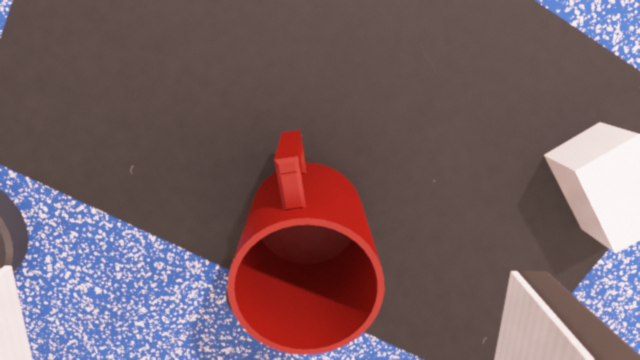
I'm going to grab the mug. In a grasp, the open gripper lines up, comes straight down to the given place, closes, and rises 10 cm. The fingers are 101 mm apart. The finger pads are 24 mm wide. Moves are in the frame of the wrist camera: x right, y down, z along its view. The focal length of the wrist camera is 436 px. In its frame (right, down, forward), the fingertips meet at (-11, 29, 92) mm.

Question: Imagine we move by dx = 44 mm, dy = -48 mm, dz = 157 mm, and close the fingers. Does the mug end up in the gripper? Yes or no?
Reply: No
